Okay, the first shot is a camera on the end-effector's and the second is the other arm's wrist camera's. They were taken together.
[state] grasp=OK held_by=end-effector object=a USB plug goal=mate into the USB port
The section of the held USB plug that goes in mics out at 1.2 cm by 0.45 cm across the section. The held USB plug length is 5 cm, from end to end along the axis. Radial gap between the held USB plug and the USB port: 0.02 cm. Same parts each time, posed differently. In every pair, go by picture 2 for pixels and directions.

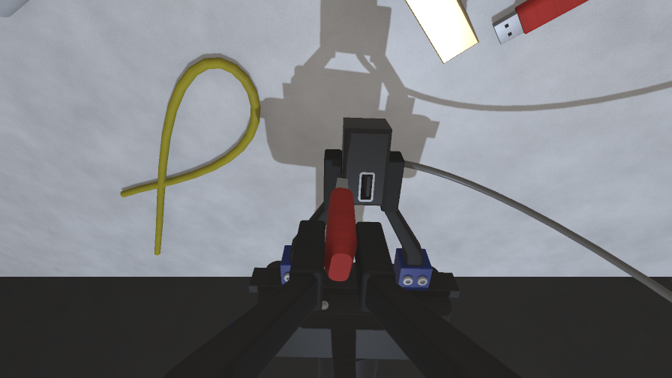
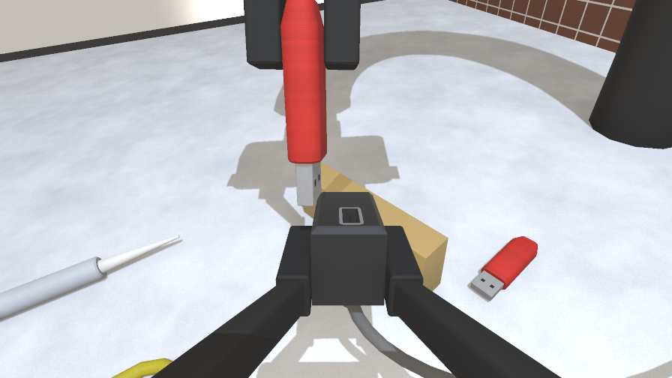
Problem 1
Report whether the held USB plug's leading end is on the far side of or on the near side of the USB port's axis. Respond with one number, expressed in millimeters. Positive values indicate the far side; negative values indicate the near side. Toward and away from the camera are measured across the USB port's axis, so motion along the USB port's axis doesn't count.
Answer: 0
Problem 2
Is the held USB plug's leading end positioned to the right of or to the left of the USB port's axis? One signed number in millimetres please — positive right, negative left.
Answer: -12
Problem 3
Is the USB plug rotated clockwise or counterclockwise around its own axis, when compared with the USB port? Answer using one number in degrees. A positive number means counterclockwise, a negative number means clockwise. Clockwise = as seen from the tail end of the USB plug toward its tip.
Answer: -8
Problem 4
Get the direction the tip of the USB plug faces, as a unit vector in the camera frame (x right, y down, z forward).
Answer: [0.01, 0.95, 0.31]

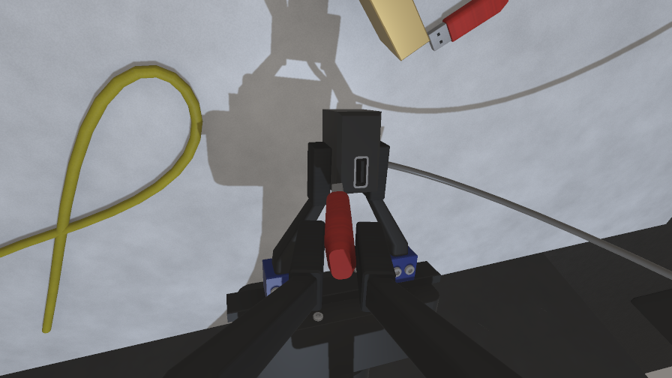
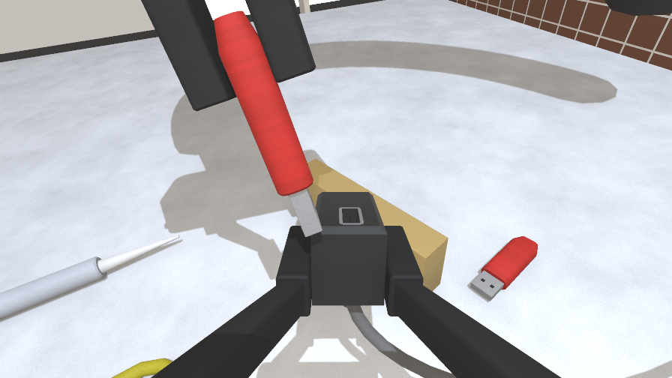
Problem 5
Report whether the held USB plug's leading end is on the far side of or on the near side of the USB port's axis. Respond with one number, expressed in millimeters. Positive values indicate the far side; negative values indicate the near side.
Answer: -10
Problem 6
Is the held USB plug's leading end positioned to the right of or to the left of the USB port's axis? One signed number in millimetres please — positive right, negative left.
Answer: -11
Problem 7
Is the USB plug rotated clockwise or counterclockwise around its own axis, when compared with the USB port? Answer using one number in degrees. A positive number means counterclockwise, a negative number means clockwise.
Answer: 9
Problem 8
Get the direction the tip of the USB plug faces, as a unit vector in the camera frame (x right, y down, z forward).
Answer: [0.31, 0.88, 0.36]

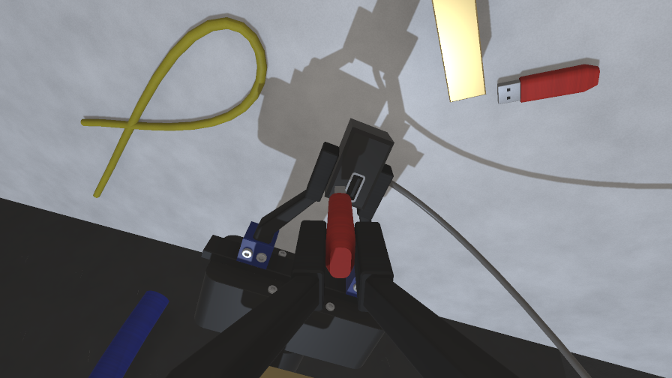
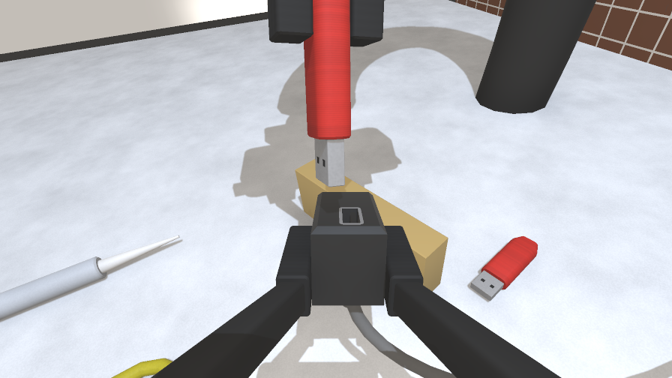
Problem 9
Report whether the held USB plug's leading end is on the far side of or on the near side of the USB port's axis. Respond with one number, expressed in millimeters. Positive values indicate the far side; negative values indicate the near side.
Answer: -3
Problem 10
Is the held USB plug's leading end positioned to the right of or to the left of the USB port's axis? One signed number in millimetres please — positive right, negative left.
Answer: -6
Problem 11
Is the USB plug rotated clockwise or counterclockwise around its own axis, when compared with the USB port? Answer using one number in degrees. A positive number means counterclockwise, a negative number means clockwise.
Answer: 19
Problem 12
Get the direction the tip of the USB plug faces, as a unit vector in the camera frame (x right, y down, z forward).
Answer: [0.02, 0.97, 0.24]
